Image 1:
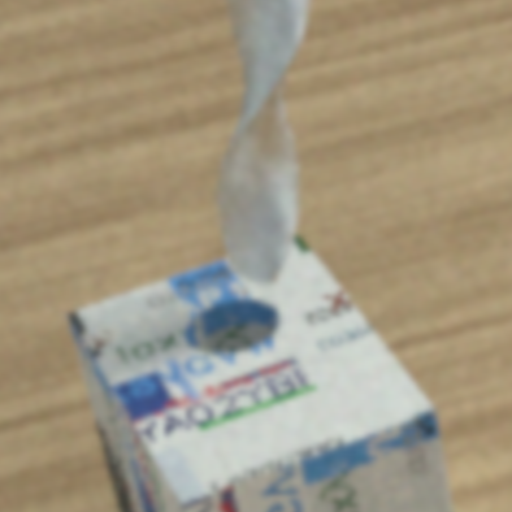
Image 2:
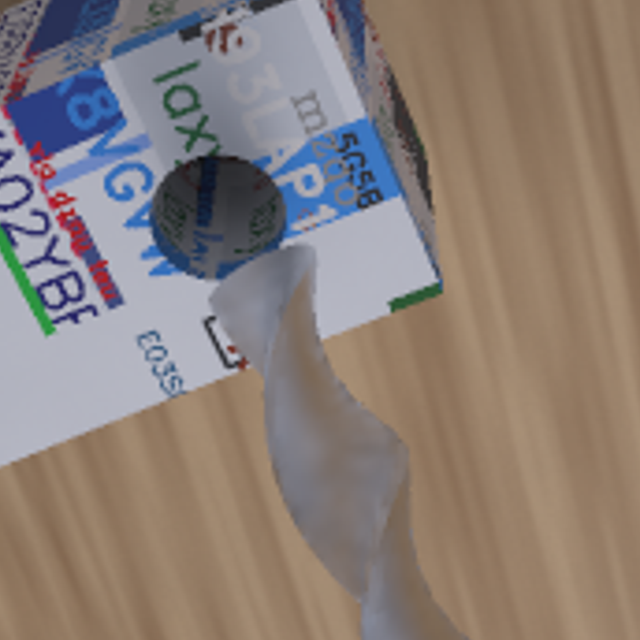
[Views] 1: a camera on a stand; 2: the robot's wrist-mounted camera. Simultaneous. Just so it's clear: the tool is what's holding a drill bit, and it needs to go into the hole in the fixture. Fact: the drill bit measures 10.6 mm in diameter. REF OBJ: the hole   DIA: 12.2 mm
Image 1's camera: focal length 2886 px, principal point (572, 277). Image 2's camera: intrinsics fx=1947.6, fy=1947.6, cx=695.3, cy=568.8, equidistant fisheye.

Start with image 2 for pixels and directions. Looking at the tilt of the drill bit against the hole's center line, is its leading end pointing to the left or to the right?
left
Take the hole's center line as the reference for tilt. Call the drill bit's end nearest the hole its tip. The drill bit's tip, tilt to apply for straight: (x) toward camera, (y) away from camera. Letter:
y
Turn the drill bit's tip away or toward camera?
away
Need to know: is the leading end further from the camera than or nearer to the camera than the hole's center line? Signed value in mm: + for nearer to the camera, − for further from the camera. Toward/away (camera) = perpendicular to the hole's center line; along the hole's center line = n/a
-3
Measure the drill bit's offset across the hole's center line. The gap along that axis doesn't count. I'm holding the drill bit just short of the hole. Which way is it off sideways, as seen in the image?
Right.
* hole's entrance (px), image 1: (232, 326)
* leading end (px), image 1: (254, 272)
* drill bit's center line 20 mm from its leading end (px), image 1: (261, 118)
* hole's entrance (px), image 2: (218, 218)
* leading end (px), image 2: (262, 277)
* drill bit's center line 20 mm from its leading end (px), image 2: (325, 427)
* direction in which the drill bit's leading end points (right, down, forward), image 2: [-0.40, -0.69, 0.60]
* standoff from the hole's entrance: 5 mm
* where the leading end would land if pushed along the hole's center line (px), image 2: (264, 253)
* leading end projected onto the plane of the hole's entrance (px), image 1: (261, 305)
